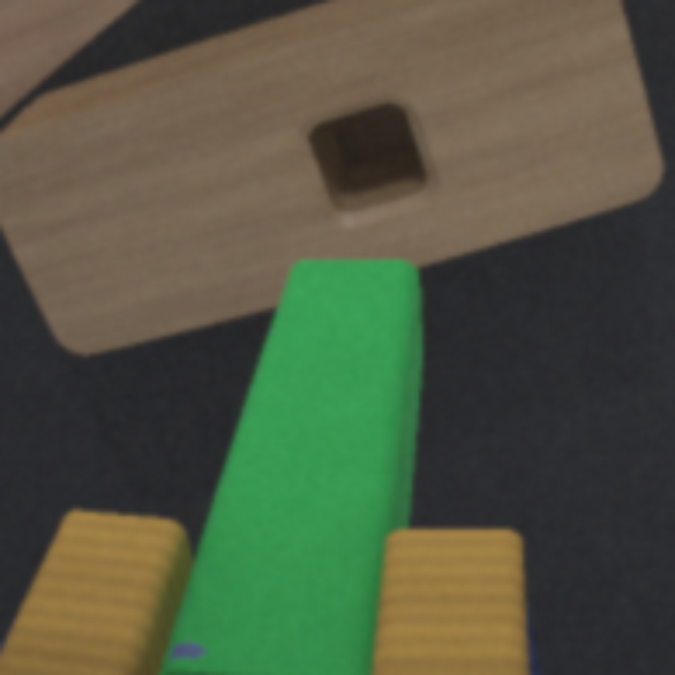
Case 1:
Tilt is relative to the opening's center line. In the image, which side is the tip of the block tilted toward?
Right
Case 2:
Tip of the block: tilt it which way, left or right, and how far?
3° to the left
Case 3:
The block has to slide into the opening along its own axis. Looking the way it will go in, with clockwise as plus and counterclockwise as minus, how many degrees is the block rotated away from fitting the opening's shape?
+16°
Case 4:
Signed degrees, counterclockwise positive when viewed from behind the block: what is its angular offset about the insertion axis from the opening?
-16
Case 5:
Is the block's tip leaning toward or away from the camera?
It's leaning toward the camera.
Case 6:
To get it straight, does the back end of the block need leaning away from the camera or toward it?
Toward the camera
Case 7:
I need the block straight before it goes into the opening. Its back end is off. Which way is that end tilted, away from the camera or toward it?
Away from the camera.
